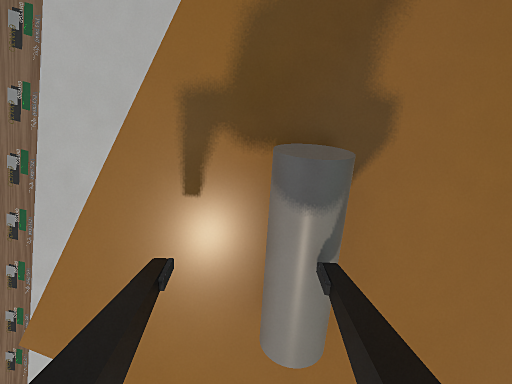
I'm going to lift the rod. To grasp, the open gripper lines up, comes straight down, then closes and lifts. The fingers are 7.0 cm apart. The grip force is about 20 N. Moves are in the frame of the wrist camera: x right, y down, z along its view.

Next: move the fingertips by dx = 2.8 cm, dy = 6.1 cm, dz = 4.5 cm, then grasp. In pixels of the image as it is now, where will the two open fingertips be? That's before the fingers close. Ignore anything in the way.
(236, 340) and (345, 343)

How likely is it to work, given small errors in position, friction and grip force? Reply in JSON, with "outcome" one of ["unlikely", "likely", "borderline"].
{"outcome": "borderline"}

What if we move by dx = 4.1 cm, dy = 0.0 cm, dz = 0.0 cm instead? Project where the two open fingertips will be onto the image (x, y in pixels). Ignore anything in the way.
(257, 262) and (398, 266)

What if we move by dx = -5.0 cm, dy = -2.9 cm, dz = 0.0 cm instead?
(72, 203) and (215, 207)

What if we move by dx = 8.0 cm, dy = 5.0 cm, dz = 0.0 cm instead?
(337, 364) and (477, 367)
